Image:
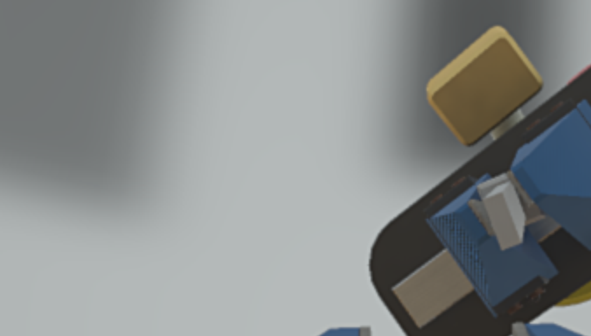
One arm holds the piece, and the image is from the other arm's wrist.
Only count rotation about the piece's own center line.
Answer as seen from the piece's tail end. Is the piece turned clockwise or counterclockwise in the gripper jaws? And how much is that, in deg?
15 degrees counterclockwise
